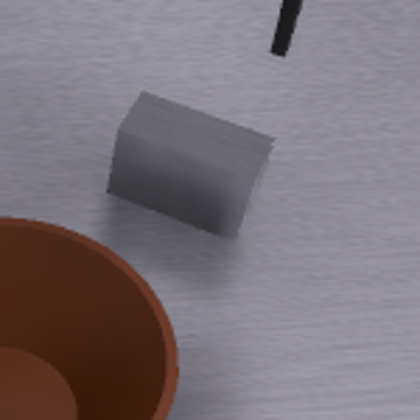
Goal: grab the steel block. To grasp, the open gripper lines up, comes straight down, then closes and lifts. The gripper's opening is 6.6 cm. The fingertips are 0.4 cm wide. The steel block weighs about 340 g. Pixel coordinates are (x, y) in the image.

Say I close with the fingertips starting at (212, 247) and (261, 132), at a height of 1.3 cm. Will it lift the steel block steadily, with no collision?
Yes.
